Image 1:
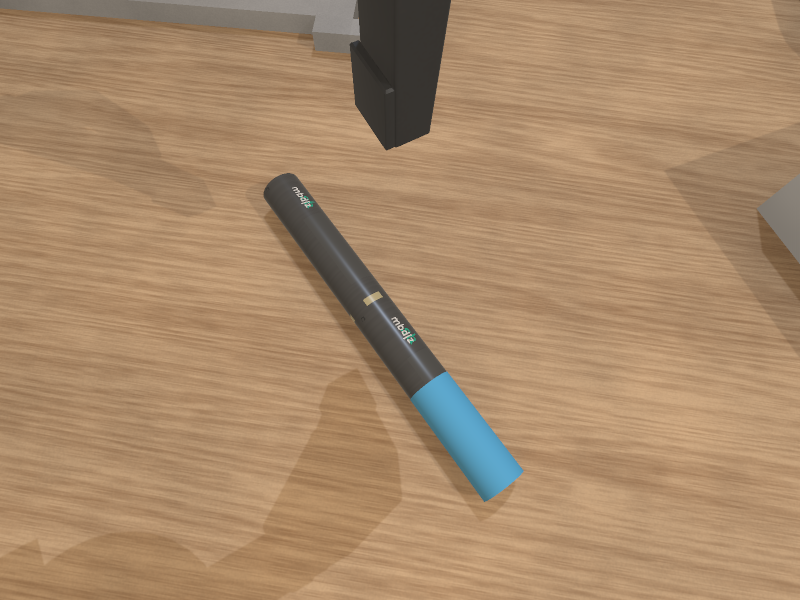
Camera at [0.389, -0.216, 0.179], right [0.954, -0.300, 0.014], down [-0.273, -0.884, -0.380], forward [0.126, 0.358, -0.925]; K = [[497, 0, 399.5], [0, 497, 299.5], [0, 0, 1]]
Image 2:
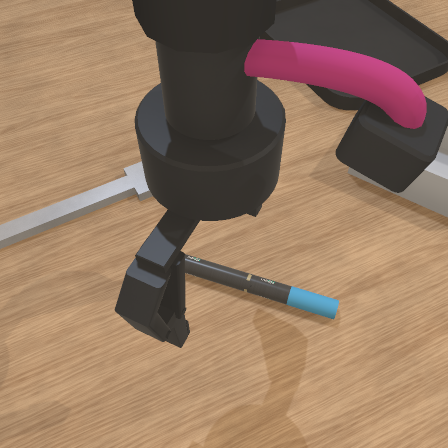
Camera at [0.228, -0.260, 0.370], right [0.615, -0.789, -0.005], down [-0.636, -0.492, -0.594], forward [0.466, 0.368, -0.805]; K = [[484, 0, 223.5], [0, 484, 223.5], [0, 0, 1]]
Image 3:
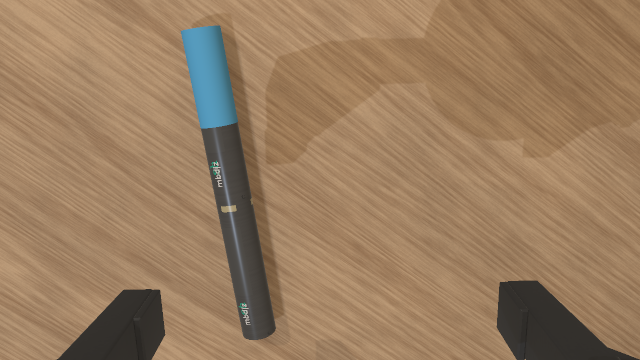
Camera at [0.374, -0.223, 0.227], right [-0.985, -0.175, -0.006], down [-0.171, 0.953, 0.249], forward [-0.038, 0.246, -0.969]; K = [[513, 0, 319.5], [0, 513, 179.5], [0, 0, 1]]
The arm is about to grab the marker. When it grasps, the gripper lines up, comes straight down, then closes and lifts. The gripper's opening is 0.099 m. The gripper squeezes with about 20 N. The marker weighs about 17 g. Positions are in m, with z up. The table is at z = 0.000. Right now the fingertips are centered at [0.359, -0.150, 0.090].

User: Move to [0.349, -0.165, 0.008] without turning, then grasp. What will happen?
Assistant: A finger hits the marker on the way in.

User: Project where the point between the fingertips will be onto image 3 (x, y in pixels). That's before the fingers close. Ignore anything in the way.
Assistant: [353, 191]

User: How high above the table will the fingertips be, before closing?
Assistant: 0.008 m

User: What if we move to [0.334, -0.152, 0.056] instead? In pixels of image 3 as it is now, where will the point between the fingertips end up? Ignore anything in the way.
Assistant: [396, 269]

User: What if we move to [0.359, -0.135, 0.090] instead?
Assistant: [320, 351]

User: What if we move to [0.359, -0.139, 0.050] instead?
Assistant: [323, 281]

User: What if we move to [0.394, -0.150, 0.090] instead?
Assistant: [209, 288]

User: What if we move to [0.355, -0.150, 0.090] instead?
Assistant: [341, 308]

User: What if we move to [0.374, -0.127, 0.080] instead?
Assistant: [270, 349]

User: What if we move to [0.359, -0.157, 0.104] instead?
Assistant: [335, 308]

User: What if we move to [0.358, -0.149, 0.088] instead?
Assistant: [332, 309]
